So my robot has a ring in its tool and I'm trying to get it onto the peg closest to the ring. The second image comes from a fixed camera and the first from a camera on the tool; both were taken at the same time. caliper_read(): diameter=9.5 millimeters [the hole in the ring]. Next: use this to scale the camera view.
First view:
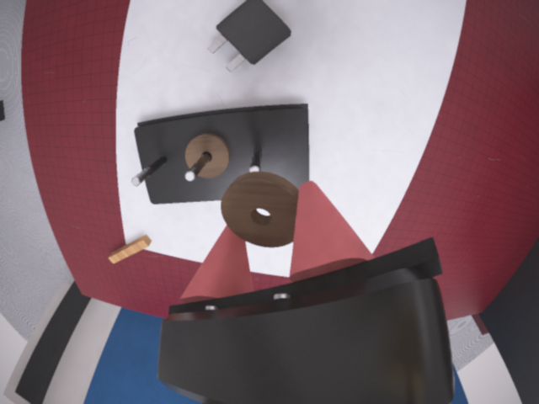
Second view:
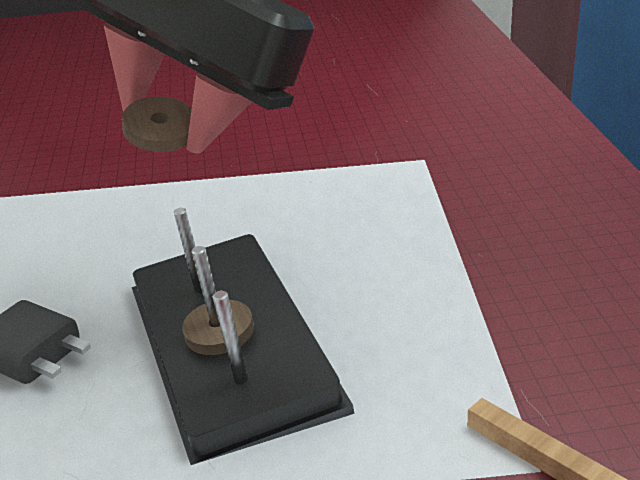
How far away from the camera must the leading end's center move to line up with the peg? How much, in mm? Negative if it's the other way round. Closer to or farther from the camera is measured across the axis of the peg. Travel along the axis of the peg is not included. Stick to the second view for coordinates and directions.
-7.2
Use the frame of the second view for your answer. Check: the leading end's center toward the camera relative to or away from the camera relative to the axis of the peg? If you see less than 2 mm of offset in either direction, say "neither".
Away
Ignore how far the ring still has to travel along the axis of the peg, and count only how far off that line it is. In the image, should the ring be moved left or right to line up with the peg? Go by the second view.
Left
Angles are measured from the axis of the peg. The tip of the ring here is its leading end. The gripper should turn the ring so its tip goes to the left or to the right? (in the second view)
So the tip goes to the right.
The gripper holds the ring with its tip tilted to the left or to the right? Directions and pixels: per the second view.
The tip is tilted to the left.
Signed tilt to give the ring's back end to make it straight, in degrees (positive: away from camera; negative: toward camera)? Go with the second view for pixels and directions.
+14°
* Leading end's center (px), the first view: (265, 207)
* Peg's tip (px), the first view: (254, 171)
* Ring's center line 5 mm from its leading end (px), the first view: (262, 214)
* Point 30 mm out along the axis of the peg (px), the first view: (251, 190)
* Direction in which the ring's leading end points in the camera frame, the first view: [0.25, -0.58, 0.77]
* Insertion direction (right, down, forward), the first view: [0.00, -0.43, 0.90]
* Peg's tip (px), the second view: (179, 210)
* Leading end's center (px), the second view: (159, 129)
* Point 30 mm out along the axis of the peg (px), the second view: (166, 162)
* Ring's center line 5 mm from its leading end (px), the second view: (159, 121)
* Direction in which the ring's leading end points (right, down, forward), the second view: [-0.13, 0.70, 0.70]
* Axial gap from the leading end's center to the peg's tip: 45.8 mm
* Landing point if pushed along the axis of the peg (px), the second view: (179, 203)
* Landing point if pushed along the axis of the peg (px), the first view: (266, 173)
